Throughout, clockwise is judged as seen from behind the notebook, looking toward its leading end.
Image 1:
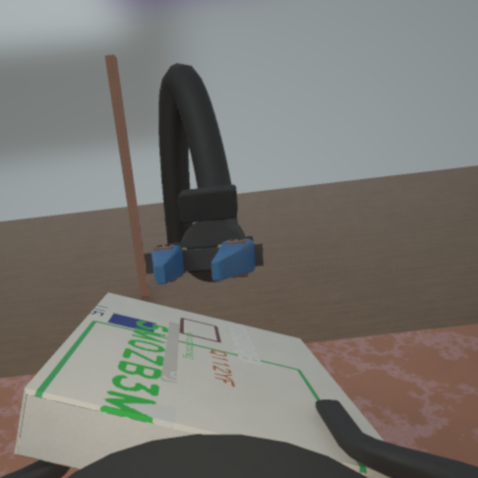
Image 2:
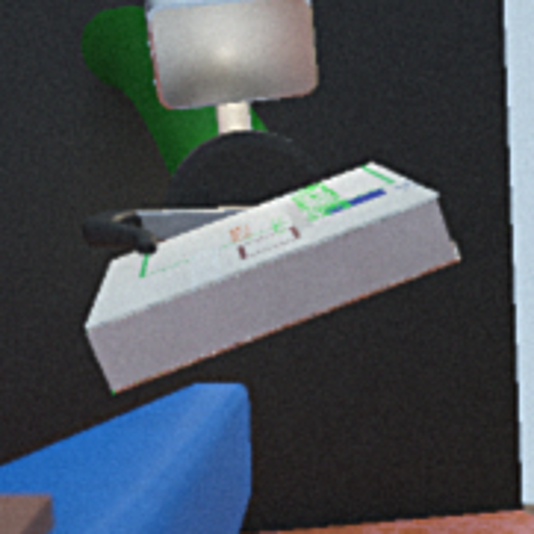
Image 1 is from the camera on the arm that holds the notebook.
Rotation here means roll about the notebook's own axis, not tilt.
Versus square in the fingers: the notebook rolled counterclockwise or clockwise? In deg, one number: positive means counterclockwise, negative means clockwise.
-19
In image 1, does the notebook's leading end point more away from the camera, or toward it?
Away
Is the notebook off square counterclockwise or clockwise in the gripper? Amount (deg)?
Clockwise, 19°
